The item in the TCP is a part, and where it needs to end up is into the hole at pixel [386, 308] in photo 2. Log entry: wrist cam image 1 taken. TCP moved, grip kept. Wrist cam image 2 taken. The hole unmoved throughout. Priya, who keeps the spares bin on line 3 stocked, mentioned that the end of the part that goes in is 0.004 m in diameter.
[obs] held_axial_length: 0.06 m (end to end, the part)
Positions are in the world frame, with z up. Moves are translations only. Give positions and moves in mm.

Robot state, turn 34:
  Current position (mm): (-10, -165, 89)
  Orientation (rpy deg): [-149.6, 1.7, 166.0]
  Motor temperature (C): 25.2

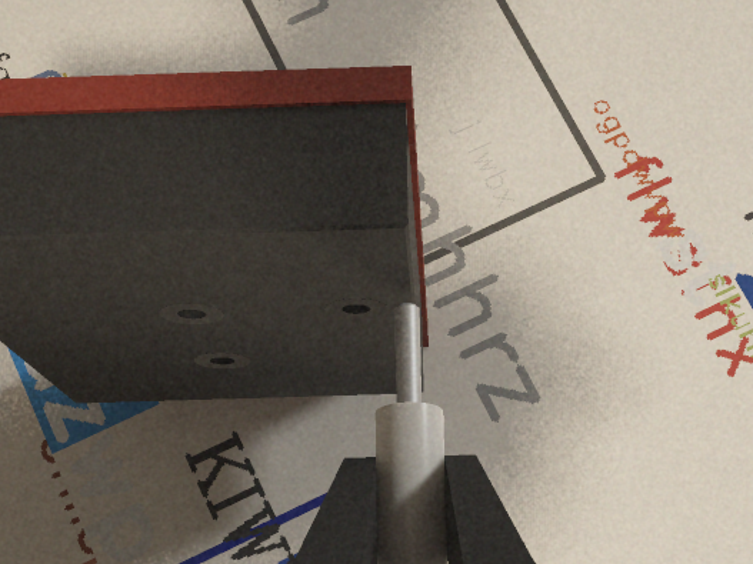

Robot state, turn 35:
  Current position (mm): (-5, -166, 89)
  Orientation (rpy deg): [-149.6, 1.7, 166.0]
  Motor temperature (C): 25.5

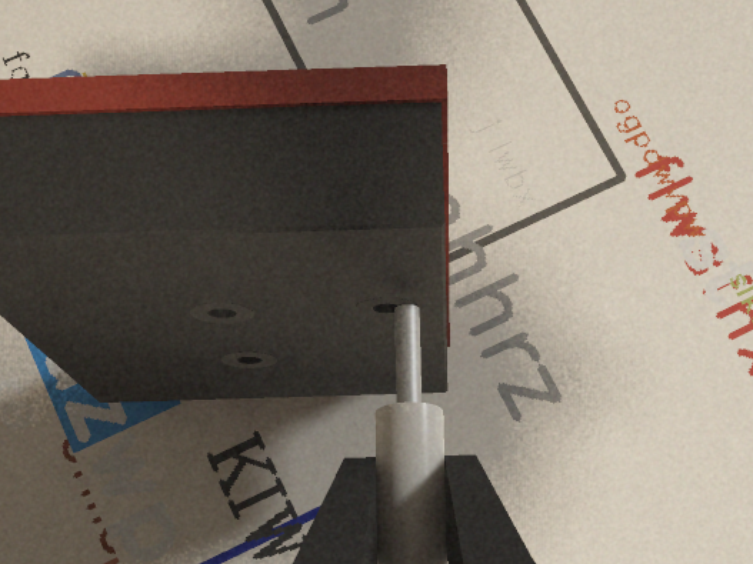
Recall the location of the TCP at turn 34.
(-10, -165, 89)

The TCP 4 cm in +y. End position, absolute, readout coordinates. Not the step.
(-5, -126, 89)

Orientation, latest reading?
[-149.6, 1.7, 166.0]
